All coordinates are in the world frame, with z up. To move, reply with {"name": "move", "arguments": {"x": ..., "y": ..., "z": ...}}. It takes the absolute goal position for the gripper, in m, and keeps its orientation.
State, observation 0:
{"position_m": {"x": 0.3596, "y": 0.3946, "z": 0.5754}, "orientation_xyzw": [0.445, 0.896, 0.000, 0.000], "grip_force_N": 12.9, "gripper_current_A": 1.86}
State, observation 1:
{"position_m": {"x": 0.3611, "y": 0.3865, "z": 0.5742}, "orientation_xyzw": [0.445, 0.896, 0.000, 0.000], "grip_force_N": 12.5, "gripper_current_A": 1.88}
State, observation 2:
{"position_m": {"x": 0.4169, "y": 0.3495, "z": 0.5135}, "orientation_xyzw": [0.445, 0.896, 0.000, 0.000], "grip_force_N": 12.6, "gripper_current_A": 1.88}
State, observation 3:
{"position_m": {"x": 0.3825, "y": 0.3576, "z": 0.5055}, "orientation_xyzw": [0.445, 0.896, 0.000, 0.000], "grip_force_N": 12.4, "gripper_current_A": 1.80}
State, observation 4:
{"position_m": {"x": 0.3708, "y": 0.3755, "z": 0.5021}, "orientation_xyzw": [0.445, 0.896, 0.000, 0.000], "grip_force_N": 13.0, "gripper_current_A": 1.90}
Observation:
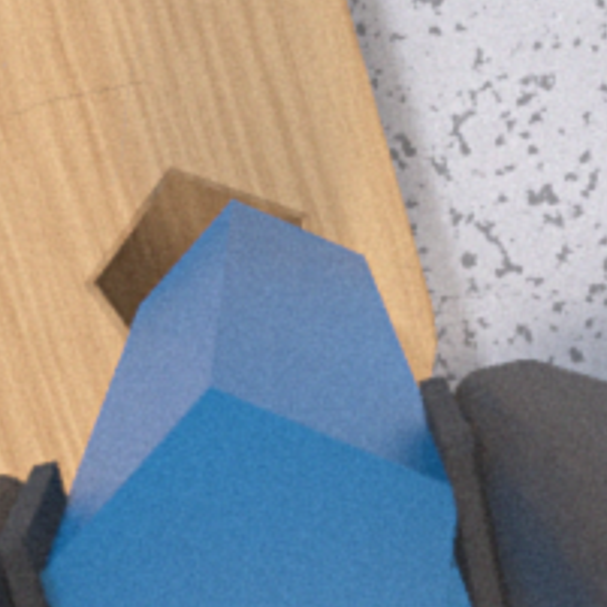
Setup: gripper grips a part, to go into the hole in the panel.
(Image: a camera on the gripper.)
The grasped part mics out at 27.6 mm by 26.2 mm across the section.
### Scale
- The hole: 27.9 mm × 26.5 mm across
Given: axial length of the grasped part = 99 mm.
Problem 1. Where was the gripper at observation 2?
{"x": 0.4169, "y": 0.3495, "z": 0.5135}
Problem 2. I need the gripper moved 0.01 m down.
{"name": "move", "arguments": {"x": 0.3708, "y": 0.3755, "z": 0.4921}}
